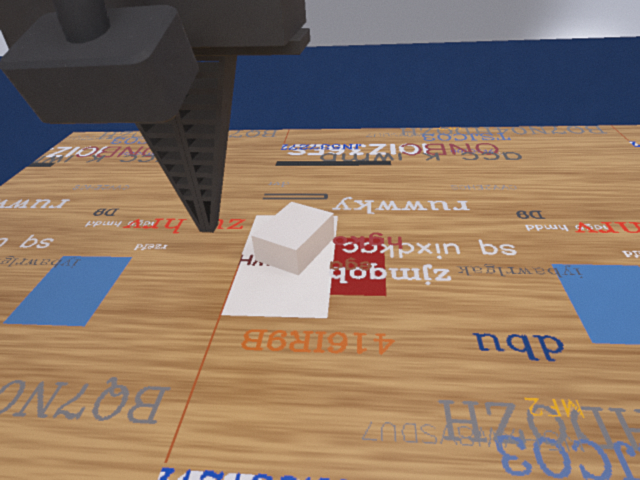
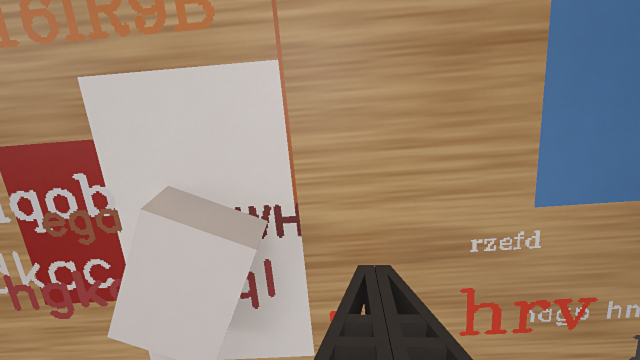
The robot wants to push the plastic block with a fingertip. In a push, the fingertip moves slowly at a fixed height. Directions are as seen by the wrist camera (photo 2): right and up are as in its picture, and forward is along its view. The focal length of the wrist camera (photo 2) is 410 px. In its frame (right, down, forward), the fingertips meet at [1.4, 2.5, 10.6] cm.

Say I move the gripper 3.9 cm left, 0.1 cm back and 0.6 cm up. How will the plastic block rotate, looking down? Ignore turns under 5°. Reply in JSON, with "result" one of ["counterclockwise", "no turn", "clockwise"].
{"result": "counterclockwise"}

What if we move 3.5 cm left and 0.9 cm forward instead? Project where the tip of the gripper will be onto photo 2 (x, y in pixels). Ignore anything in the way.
[244, 271]

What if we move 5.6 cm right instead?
[590, 278]
